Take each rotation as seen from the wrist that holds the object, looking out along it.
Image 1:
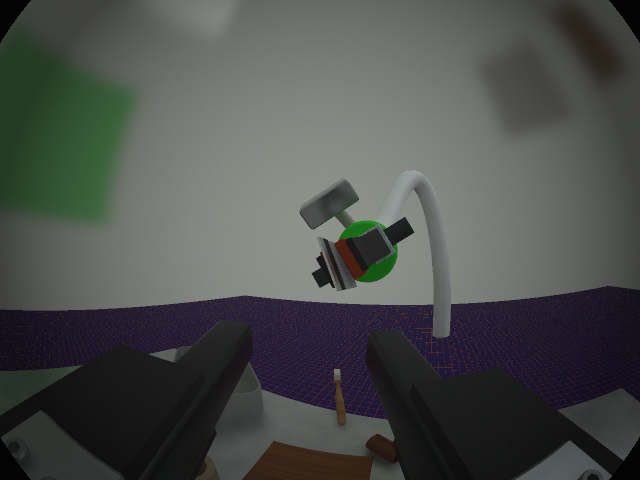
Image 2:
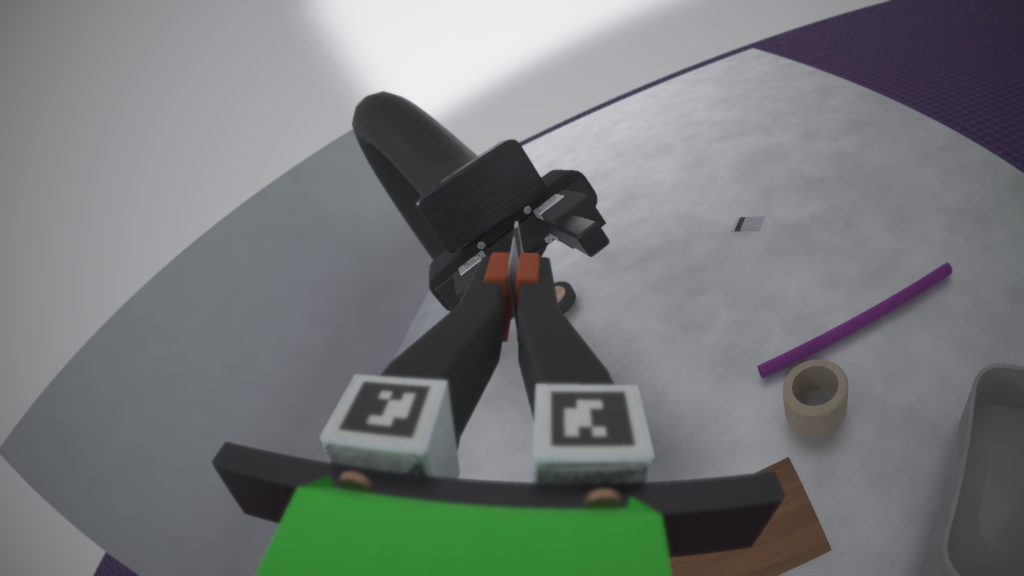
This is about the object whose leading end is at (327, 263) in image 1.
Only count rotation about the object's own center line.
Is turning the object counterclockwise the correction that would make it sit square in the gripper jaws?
No
